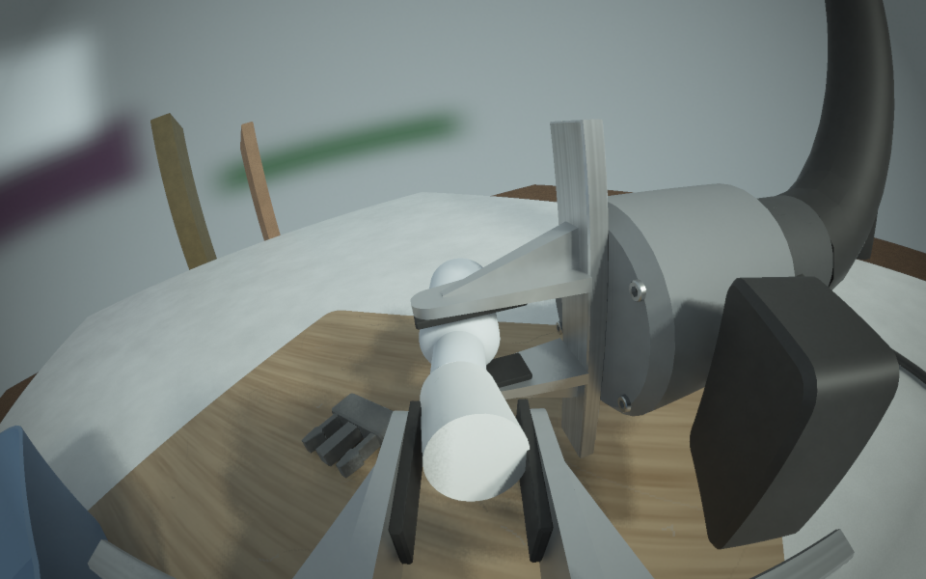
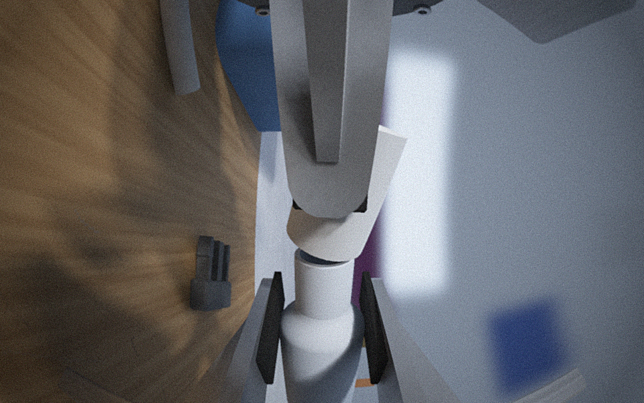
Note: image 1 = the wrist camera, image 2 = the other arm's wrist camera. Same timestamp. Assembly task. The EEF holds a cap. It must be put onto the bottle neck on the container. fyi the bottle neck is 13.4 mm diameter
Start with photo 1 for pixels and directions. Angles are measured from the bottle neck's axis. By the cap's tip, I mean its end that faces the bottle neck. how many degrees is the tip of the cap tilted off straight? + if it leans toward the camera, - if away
-16°
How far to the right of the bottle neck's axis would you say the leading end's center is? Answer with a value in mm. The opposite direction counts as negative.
0
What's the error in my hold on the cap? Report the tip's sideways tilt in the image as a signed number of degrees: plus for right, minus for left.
-7°
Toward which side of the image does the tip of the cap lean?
Left
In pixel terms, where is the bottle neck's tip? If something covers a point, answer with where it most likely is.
[458, 386]
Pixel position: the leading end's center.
[459, 397]
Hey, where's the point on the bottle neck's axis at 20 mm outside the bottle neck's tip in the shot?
[456, 451]
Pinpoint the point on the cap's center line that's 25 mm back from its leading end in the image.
[477, 460]
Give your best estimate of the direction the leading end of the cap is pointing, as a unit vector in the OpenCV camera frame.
[-0.12, -0.13, 0.98]
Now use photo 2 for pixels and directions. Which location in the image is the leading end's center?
[324, 236]
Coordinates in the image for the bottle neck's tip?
[324, 253]
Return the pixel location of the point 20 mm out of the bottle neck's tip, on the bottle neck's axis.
[327, 162]
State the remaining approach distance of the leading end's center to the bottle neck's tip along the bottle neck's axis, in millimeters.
4 mm
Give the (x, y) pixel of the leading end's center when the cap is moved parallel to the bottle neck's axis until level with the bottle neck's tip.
[324, 253]
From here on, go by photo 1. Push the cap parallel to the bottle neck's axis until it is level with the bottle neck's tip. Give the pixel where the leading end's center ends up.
[459, 386]
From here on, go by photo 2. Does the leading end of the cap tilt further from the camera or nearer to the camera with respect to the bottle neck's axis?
further
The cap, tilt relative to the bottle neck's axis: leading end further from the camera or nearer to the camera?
further
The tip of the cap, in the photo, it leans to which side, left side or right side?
left
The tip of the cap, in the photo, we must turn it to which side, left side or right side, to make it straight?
right
